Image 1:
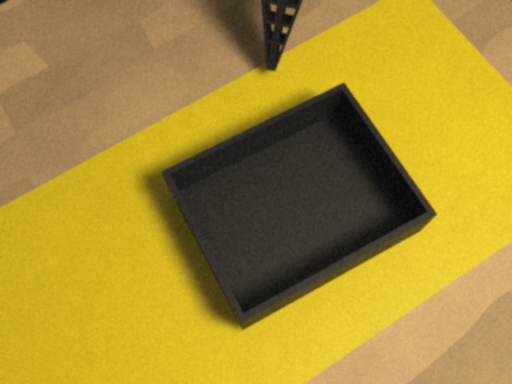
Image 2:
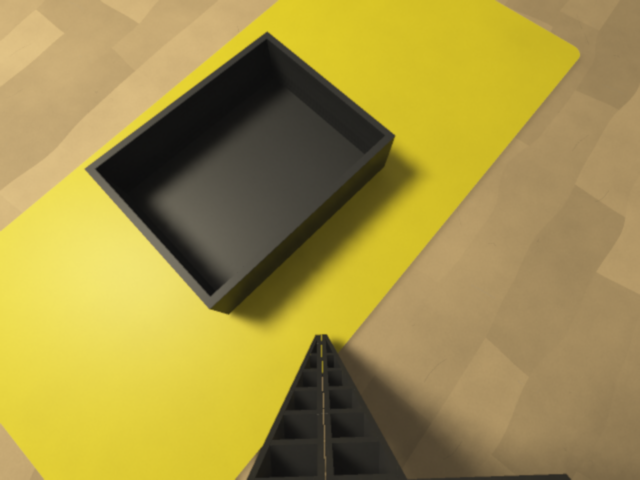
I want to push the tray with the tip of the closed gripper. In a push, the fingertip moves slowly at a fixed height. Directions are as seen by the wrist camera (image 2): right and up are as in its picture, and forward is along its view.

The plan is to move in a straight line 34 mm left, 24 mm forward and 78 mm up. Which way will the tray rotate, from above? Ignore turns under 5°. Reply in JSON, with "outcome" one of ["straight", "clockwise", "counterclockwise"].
{"outcome": "straight"}
